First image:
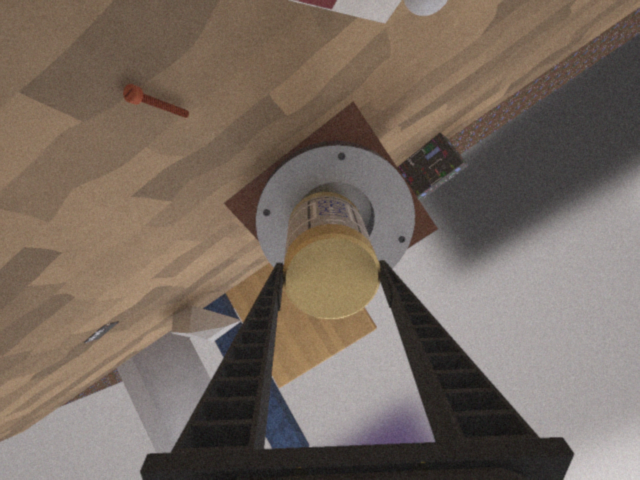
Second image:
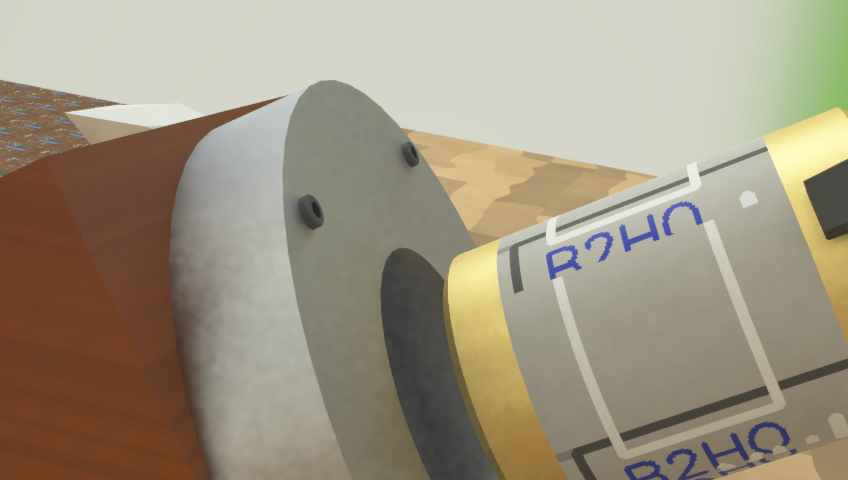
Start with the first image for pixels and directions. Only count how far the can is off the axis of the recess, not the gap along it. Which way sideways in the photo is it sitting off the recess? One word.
left
